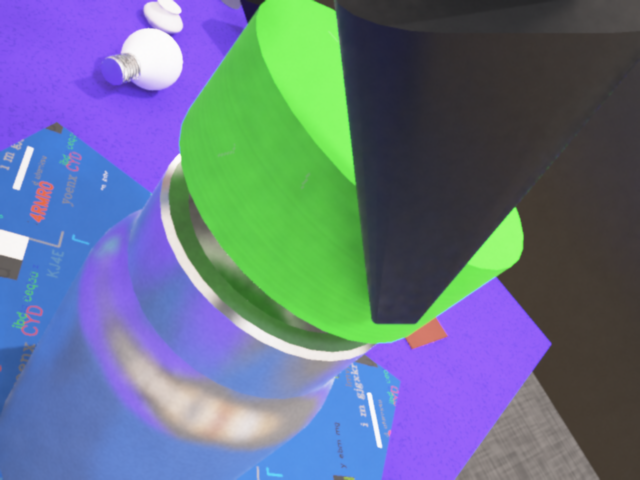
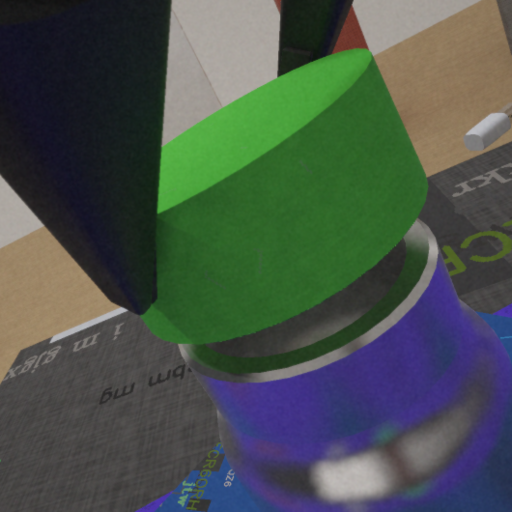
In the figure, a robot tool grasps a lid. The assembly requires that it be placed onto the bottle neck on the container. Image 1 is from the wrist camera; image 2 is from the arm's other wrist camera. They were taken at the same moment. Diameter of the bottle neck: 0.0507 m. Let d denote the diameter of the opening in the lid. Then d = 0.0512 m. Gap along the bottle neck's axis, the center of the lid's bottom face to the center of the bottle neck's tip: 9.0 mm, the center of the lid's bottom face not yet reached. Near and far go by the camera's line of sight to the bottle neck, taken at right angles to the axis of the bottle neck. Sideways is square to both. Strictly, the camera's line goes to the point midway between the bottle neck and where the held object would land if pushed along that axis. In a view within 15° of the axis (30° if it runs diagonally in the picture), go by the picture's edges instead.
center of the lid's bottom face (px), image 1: (319, 205)
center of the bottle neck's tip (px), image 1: (291, 235)
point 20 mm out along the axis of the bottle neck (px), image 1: (356, 163)
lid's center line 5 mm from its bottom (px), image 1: (336, 187)
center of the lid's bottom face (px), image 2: (271, 240)
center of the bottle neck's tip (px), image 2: (291, 278)
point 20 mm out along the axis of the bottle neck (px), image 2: (245, 190)
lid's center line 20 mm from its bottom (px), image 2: (216, 147)
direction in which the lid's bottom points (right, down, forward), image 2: [0.53, 0.79, 0.31]
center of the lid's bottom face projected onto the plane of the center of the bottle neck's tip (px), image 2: (291, 278)
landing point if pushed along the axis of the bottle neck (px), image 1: (292, 235)
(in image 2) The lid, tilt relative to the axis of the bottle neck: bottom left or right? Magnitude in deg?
right, 2°
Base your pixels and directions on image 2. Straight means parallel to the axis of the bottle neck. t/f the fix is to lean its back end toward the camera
true
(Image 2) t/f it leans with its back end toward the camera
false
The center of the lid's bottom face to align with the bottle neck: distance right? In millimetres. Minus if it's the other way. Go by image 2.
+0.1
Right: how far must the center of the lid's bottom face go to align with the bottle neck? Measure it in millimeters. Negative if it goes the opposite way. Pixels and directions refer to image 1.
0.0
